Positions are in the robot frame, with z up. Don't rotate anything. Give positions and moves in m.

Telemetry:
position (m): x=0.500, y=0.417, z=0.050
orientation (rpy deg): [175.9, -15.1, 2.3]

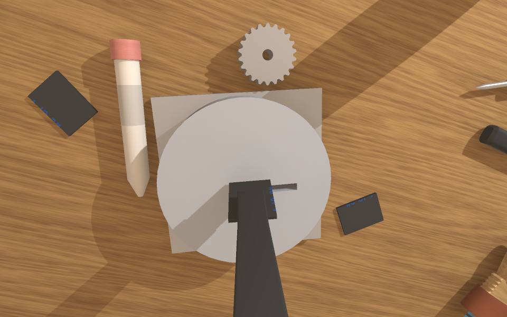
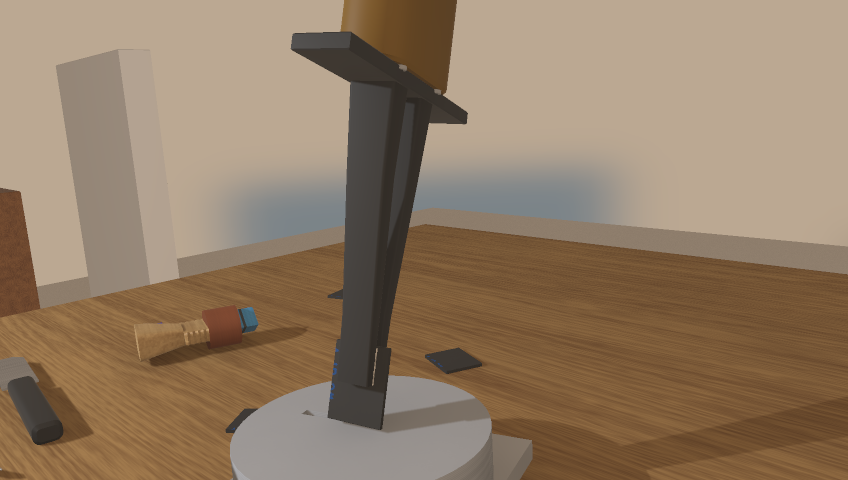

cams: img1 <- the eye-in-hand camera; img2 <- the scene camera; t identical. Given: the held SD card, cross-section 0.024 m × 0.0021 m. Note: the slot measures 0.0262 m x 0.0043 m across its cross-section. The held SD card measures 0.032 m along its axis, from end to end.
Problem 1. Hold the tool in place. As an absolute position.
x=0.500, y=0.417, z=0.050
